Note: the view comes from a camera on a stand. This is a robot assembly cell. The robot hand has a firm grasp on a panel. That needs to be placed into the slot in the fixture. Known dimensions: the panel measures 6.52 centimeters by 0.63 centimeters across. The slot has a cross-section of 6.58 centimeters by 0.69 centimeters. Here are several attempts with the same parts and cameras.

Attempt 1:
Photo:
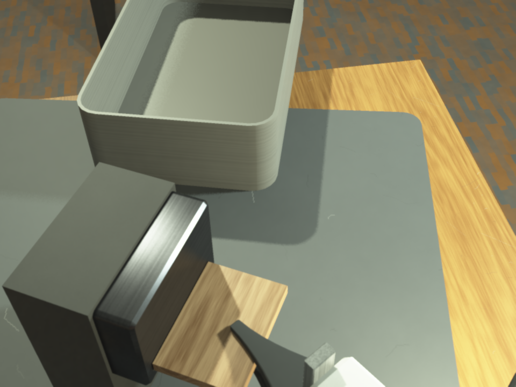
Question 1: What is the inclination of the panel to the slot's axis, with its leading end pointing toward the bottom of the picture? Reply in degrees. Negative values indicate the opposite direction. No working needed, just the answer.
0

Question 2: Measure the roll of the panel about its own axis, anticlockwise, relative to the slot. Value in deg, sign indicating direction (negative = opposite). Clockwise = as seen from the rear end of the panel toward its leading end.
0

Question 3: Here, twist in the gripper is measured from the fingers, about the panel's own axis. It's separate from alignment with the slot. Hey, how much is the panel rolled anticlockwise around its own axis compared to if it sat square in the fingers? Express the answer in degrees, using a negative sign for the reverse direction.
0

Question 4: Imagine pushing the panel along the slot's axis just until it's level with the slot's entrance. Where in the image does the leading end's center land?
[182, 312]

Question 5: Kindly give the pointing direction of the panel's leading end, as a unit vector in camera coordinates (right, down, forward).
[-0.93, -0.25, 0.26]

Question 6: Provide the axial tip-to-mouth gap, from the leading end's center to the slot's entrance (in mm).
0.2

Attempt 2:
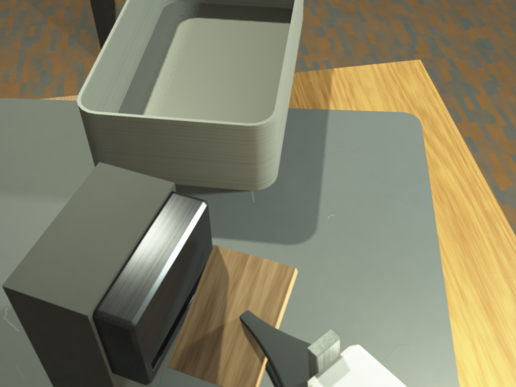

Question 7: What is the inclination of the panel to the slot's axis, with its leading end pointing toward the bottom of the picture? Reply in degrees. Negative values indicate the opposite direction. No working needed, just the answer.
+1

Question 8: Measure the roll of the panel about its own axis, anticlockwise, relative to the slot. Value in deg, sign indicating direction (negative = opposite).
+21

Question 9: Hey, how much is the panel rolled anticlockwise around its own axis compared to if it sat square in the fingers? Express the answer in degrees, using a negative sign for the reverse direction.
+21

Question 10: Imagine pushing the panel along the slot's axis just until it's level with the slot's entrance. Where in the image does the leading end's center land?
[183, 302]

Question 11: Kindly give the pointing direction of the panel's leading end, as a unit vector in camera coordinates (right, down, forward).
[-0.92, -0.22, 0.32]

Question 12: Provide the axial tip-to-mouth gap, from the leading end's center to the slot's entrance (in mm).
5.1

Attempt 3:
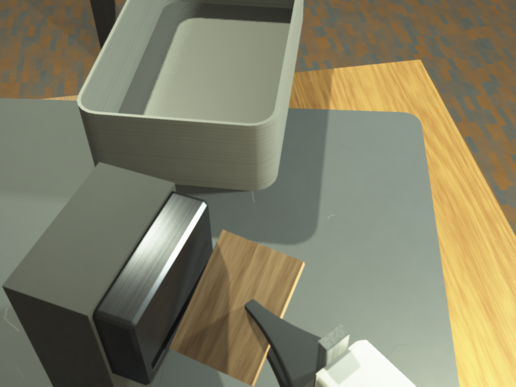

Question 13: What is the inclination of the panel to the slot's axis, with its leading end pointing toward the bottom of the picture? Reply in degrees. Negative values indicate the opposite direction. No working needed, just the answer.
-5

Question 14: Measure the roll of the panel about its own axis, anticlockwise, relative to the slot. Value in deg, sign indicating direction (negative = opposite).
+26

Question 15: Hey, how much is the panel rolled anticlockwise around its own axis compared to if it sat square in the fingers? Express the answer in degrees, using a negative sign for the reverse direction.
+26

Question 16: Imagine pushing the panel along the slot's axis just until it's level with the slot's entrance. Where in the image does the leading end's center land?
[189, 285]

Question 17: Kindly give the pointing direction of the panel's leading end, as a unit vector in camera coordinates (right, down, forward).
[-0.90, -0.34, 0.26]

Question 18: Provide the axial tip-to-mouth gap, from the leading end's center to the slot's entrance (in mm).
4.6

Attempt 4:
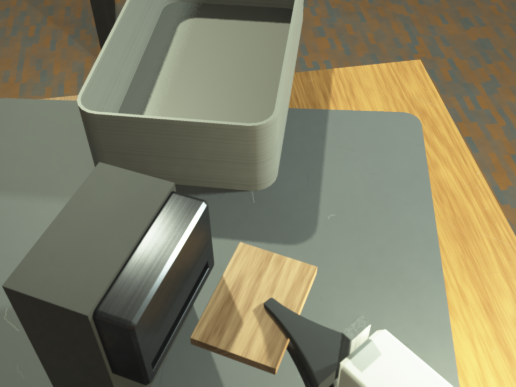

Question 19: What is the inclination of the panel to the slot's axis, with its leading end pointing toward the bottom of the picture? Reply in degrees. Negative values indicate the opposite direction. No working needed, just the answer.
-1

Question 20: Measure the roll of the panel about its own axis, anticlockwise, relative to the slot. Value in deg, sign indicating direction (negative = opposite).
0

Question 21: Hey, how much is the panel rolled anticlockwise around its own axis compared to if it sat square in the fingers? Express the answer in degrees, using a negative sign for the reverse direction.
0

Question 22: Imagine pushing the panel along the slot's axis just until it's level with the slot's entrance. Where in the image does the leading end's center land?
[199, 284]

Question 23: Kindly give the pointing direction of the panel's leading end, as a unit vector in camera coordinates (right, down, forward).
[-0.93, -0.28, 0.23]

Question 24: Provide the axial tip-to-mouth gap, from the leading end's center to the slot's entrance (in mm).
10.0

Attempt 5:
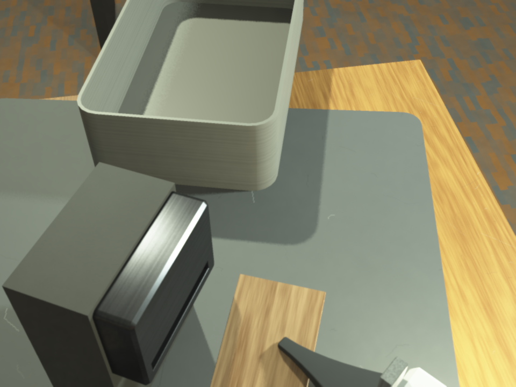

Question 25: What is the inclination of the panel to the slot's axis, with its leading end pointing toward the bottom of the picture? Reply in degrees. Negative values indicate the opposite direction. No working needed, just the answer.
+6

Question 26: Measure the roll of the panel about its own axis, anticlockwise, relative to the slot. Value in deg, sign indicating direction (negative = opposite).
+14

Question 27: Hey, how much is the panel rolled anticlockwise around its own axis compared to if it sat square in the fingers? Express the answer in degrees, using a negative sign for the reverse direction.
+14

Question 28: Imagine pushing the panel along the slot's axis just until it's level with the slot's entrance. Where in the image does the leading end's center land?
[180, 320]

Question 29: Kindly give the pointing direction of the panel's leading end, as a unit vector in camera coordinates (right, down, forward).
[-0.97, -0.19, 0.13]

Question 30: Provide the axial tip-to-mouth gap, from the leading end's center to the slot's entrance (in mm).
24.6

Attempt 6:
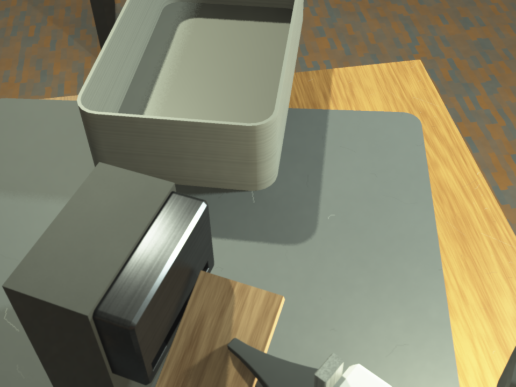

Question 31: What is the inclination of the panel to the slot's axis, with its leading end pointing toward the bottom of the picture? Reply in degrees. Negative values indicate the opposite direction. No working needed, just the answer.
0

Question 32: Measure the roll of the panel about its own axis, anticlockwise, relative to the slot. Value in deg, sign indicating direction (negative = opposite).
+21

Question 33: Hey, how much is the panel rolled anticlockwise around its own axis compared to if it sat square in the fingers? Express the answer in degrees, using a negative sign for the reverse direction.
+21

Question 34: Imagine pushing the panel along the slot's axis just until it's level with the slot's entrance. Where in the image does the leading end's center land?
[174, 330]

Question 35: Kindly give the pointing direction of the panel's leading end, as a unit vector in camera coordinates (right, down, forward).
[-0.93, -0.25, 0.26]

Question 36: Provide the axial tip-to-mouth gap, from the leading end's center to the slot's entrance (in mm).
2.2

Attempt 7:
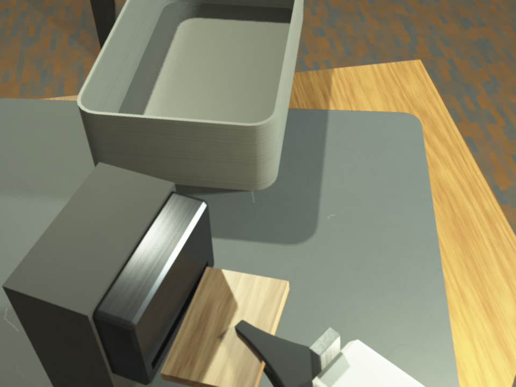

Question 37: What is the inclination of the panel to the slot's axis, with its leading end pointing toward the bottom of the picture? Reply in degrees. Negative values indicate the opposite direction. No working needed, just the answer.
+6

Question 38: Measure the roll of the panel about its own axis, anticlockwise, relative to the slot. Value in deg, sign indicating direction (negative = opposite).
0

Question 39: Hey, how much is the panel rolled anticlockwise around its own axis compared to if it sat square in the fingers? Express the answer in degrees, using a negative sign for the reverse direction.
0

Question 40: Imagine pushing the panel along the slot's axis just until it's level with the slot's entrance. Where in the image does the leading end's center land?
[179, 317]

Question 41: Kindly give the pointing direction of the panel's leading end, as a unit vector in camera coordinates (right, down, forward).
[-0.95, -0.13, 0.27]

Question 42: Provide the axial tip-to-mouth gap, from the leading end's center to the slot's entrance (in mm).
3.7

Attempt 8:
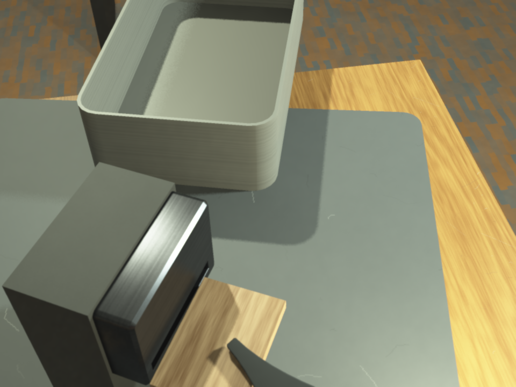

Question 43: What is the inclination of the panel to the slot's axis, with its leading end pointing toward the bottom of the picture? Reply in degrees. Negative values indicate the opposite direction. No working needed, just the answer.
+1

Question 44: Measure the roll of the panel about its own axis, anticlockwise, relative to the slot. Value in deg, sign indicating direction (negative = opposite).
0

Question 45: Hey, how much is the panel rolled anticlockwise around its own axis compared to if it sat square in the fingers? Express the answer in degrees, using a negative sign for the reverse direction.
-14

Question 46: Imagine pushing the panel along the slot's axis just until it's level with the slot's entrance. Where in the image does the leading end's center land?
[173, 328]

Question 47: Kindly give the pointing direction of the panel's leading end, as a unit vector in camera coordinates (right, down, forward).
[-0.94, -0.24, 0.24]

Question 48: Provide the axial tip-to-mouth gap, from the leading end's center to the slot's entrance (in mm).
3.3
